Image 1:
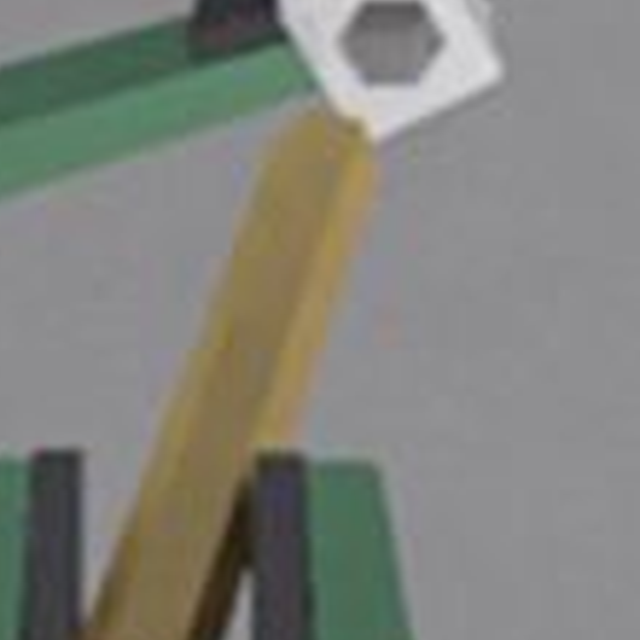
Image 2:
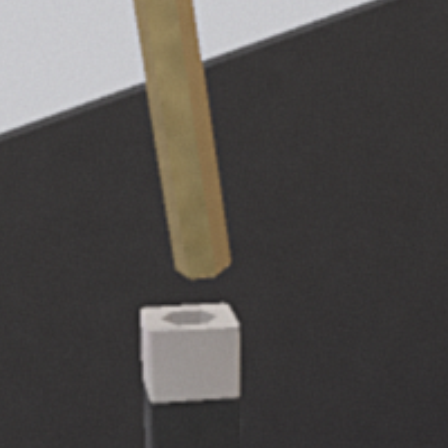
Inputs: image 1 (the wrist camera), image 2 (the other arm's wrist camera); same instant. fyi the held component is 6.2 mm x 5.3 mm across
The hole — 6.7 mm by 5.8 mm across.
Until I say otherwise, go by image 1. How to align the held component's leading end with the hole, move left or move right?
Right

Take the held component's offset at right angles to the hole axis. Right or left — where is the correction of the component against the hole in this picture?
Right

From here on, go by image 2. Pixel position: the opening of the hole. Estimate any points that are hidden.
[189, 317]

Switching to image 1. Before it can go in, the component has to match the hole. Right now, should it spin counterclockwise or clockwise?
counterclockwise

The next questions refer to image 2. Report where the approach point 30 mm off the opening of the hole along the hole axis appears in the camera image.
[182, 54]

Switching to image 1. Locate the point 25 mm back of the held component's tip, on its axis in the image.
[256, 351]

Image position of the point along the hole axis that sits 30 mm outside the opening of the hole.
[418, 300]

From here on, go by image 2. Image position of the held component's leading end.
[203, 269]

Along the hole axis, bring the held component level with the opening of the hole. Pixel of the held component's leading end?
[204, 329]

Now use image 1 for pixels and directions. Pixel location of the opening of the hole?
[391, 42]

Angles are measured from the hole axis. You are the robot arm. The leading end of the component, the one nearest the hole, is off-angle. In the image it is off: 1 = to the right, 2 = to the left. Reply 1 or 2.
1

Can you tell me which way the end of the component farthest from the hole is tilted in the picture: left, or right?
Left

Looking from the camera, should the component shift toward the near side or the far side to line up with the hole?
Near side

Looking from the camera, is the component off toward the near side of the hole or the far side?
Far side

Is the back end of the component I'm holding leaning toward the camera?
Yes.

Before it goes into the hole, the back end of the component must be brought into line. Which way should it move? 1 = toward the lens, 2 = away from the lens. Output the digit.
2

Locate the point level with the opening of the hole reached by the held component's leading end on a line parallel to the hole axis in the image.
[325, 95]

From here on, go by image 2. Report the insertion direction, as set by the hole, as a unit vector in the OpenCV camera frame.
[0.02, 0.96, 0.29]

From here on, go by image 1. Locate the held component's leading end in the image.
[328, 151]

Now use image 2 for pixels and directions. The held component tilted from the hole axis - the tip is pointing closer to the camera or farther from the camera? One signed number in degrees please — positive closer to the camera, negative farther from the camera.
-8.3

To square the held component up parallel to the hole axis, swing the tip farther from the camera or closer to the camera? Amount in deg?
8.3 deg closer
